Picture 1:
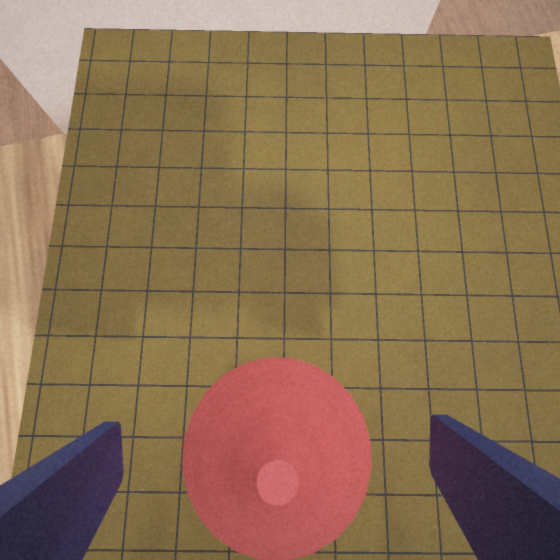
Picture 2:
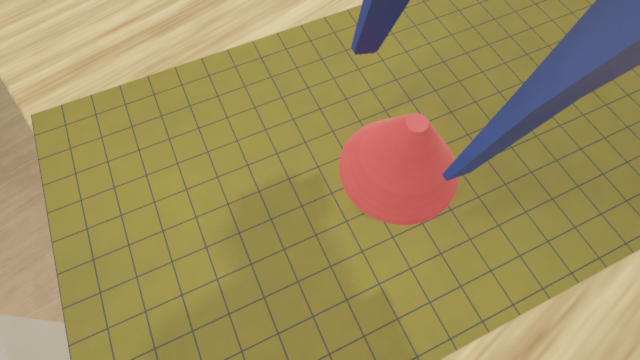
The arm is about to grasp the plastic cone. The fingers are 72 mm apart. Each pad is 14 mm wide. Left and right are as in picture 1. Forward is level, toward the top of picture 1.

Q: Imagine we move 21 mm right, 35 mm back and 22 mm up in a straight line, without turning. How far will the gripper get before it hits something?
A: All the way
